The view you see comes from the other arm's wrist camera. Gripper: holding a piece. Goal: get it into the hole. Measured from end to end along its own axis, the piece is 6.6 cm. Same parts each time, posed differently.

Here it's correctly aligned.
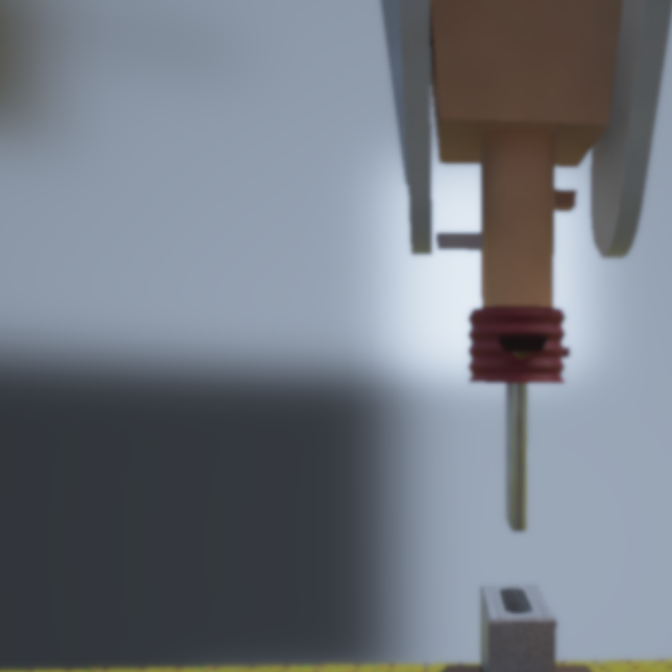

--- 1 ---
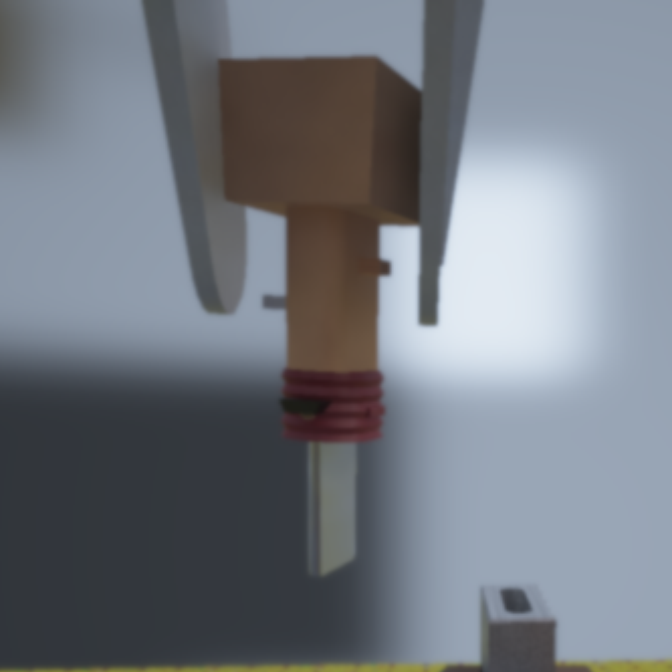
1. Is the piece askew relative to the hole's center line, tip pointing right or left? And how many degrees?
3 degrees left

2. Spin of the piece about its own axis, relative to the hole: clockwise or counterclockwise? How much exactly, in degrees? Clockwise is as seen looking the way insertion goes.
20 degrees clockwise

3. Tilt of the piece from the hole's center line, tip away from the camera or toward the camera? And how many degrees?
3 degrees away

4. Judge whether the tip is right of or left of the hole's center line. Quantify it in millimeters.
26.6 mm left

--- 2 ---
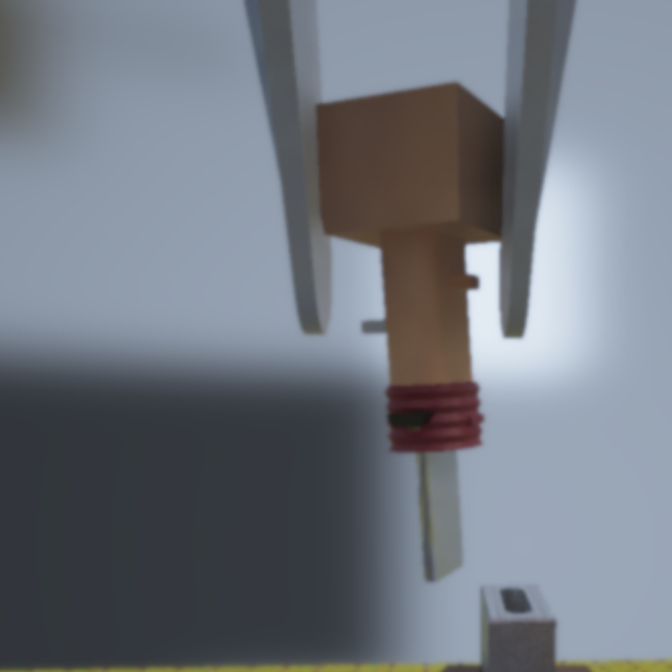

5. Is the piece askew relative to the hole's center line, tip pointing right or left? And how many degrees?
3 degrees right

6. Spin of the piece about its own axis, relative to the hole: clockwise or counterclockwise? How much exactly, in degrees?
24 degrees clockwise

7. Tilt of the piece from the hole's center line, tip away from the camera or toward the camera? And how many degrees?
0 degrees

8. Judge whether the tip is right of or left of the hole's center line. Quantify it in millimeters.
10.5 mm left

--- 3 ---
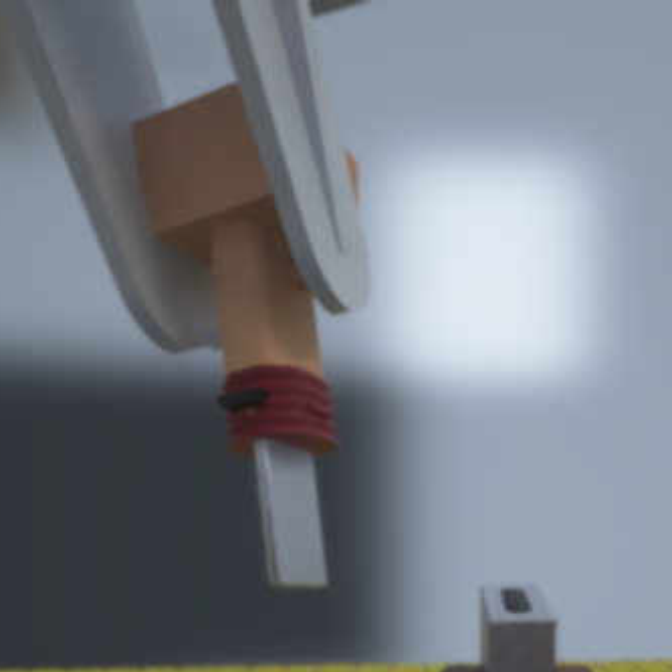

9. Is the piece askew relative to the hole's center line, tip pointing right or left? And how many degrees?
6 degrees right

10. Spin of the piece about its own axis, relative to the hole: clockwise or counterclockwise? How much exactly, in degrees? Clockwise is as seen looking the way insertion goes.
23 degrees clockwise

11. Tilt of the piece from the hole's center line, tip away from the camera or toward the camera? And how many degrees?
19 degrees toward

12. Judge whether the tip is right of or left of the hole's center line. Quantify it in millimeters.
30.1 mm left

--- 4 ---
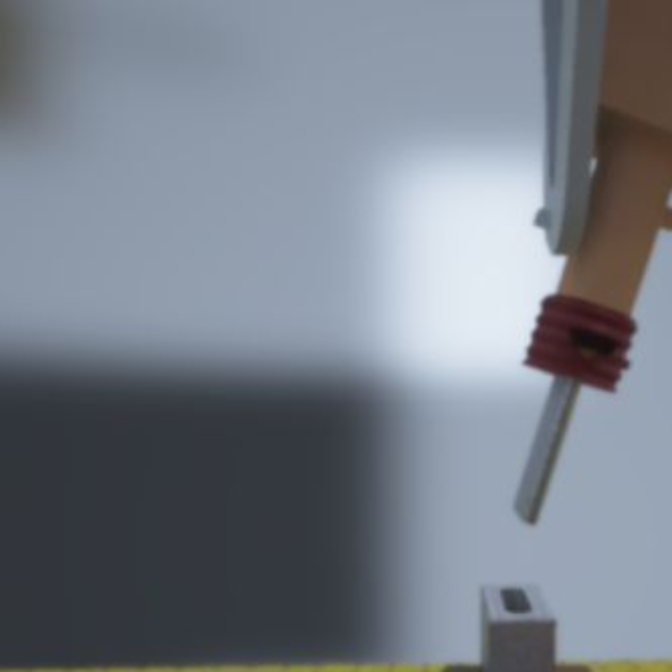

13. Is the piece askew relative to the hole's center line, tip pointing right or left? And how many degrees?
17 degrees left

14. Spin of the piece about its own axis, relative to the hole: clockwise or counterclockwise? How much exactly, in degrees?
2 degrees counterclockwise

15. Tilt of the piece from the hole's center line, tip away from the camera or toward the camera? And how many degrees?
1 degree toward

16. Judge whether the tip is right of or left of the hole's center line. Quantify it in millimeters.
1.1 mm right
